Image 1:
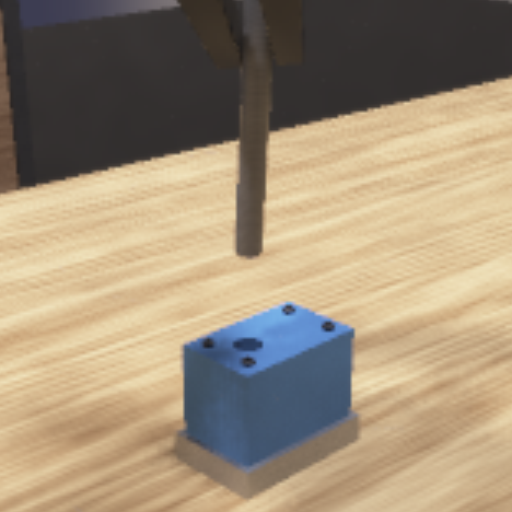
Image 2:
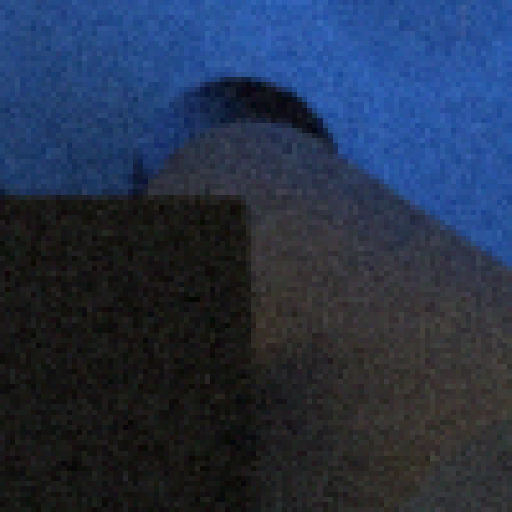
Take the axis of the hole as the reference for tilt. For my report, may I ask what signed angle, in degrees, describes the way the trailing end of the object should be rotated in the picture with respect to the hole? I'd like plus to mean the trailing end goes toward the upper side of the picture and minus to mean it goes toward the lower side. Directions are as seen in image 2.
-2°
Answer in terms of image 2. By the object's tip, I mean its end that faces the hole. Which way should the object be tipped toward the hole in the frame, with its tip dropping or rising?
rising
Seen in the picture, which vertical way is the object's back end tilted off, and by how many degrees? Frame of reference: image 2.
Up, 2°
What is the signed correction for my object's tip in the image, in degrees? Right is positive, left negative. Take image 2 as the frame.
3°
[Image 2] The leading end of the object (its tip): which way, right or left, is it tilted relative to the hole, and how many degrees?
Left, 3°
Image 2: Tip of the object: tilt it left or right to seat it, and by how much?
Right by 3°
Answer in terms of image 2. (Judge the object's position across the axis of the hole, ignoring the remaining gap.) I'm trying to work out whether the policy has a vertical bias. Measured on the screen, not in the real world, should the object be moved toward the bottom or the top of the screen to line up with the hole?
Bottom
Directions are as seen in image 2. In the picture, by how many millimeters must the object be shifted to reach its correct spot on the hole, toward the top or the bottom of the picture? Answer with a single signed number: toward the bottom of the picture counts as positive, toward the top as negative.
+1.0 mm
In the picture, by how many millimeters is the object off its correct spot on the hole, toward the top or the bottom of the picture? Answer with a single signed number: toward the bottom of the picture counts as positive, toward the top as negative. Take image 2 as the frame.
-1.0 mm
